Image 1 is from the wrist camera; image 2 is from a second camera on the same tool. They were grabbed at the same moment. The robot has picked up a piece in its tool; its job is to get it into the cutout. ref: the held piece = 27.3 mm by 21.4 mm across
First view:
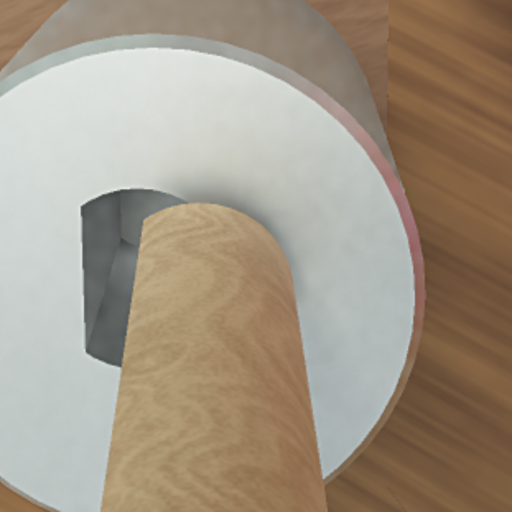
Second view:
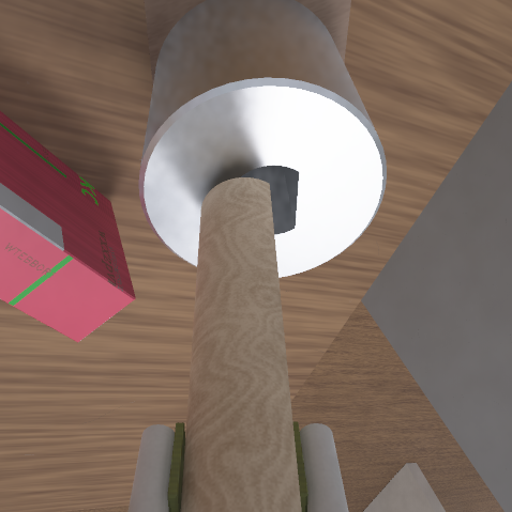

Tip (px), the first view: (199, 292)
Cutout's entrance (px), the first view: (139, 280)
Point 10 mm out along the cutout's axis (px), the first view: (132, 306)
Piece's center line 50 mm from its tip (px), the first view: (194, 472)
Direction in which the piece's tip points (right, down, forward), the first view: [0.01, -0.21, 0.98]
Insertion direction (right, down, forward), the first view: [0.04, -0.20, 0.98]
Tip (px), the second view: (244, 213)
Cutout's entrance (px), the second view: (271, 201)
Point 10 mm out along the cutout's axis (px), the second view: (274, 221)
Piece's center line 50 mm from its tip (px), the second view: (247, 335)
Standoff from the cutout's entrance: 0.0052 m
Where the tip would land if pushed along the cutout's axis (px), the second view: (243, 203)
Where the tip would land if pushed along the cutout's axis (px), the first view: (200, 279)
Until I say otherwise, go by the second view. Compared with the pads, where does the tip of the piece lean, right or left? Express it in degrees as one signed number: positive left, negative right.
0
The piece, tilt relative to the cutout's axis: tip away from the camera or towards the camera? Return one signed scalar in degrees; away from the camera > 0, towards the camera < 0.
1
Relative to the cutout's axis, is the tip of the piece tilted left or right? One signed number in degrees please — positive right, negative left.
2
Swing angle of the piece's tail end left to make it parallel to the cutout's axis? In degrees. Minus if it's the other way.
-2
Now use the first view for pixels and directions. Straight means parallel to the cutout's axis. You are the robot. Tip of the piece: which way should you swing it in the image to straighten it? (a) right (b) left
a
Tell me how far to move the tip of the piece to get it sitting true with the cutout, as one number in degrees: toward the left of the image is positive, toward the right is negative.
-2°
